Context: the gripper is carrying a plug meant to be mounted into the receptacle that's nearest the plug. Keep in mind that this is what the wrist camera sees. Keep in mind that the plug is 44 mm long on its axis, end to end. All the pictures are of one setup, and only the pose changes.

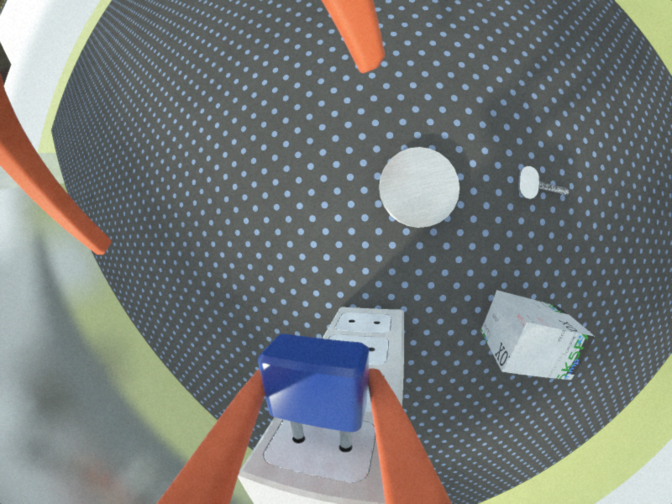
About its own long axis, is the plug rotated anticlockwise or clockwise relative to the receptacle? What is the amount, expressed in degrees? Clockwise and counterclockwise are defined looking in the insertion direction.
0°
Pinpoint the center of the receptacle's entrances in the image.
(321, 443)

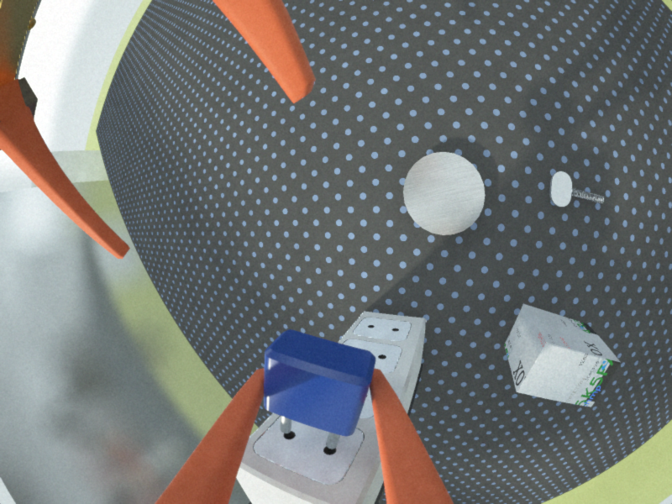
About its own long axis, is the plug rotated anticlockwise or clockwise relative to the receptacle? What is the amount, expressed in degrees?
Anticlockwise, 10°
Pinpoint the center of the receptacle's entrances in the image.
(308, 442)

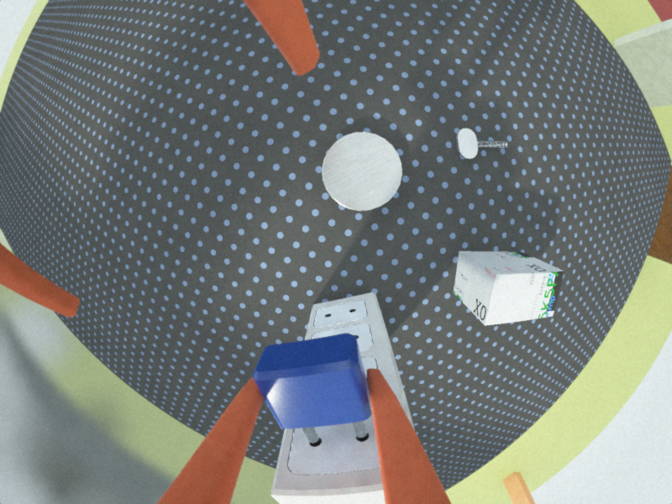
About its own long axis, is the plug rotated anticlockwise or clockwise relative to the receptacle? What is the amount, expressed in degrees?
0°
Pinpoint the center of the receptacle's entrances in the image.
(338, 439)

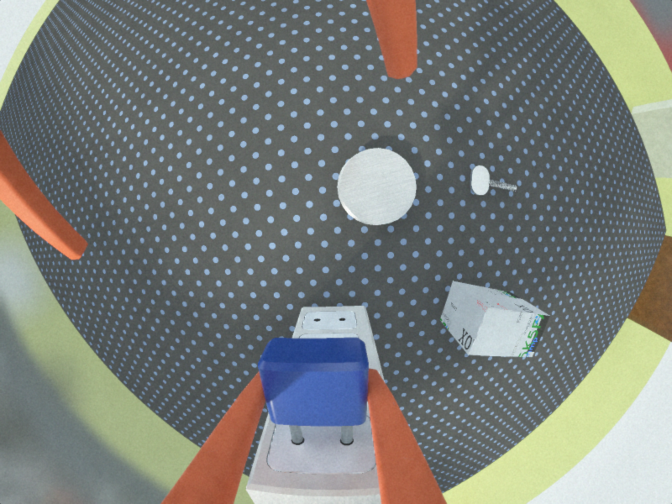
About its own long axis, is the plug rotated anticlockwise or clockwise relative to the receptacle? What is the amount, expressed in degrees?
0°
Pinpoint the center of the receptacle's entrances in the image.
(322, 441)

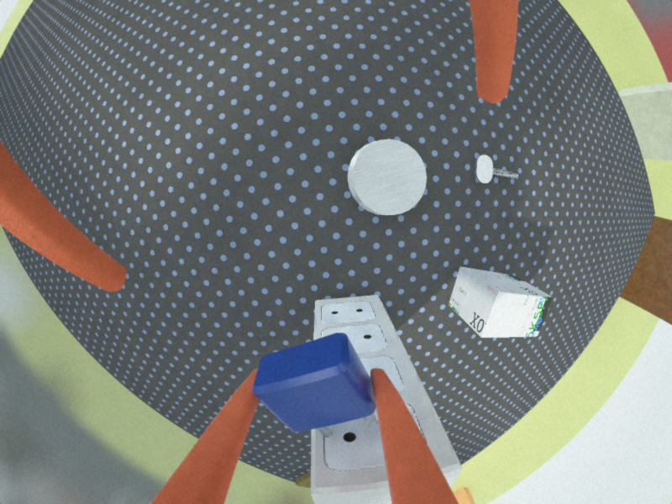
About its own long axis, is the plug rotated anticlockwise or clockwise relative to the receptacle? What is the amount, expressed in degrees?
Clockwise, 3°
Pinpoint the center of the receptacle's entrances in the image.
(373, 434)

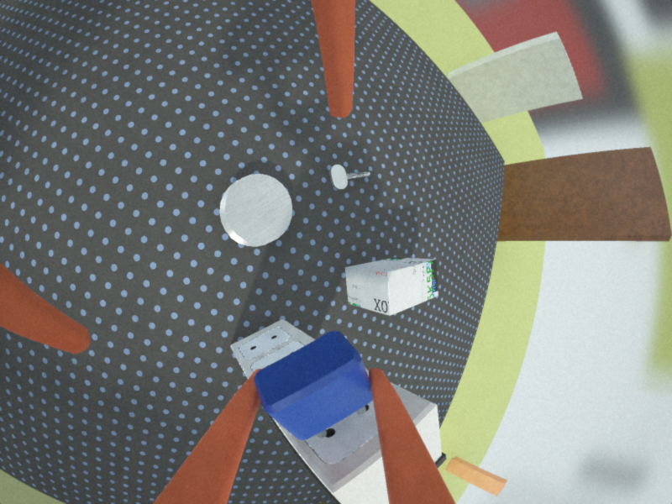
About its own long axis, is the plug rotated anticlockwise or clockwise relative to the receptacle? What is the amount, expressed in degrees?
Clockwise, 12°
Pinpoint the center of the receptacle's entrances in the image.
(347, 420)

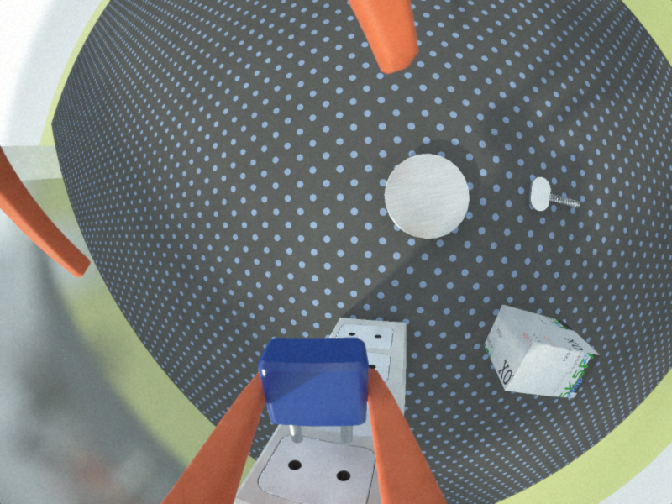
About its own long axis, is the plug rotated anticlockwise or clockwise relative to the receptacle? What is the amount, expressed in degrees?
Anticlockwise, 14°
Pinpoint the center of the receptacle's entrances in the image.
(318, 470)

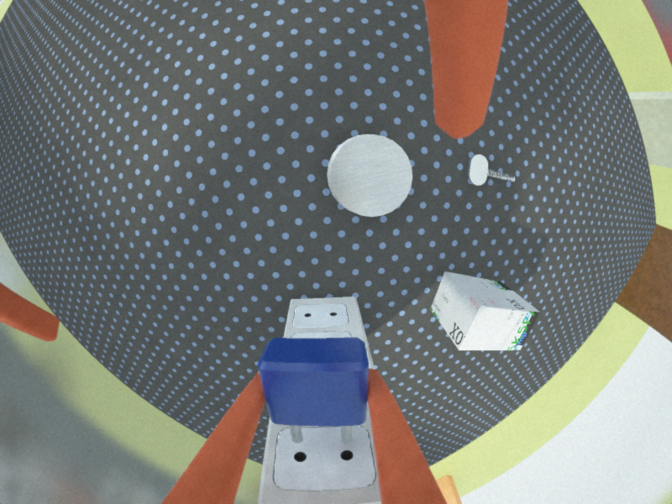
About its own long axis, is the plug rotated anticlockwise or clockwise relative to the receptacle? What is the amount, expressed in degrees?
Clockwise, 3°
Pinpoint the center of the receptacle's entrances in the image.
(323, 456)
